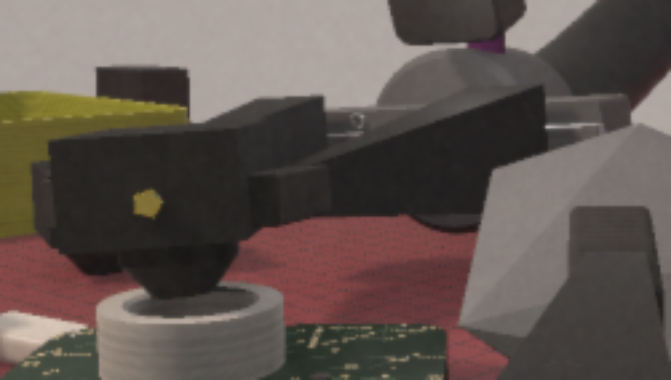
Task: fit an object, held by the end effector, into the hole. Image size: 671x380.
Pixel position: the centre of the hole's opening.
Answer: (192, 301)

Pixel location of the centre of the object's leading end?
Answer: (183, 293)

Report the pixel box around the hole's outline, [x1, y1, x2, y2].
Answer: [126, 287, 255, 316]

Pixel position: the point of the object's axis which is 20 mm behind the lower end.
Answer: (175, 206)

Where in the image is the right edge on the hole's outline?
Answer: (255, 297)

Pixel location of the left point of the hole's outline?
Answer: (126, 305)

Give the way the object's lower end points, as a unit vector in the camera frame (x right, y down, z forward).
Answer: [0.06, 0.99, 0.10]

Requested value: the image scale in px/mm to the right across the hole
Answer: 4.7

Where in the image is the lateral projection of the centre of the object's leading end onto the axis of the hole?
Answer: (191, 298)

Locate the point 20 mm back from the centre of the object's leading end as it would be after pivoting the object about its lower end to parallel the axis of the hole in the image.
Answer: (180, 207)

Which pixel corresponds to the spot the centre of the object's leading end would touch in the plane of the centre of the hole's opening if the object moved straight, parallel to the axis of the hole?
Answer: (183, 296)

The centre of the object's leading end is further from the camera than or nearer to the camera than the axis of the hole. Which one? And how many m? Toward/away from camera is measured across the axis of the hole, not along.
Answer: Can't tell exactly from this view: probably between 0.0010 m further and 0.0130 m further. A closer look or another angle would help.

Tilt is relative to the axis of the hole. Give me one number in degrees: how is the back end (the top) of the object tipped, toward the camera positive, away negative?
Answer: -4°

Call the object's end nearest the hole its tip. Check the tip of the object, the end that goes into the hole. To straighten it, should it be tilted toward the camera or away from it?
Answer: Away from it

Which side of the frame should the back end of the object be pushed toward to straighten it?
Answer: Right

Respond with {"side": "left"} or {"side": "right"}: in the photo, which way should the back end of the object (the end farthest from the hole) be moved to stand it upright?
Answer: {"side": "right"}

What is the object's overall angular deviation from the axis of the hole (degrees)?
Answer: 5
